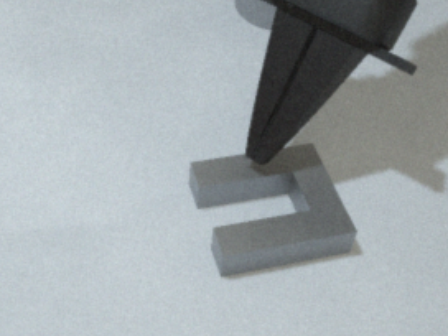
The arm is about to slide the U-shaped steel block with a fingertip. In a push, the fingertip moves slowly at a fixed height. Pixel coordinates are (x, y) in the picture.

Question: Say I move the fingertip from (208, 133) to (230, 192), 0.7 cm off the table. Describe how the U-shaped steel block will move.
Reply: It slides, and turns counterclockwise by about 15° (seen from above).
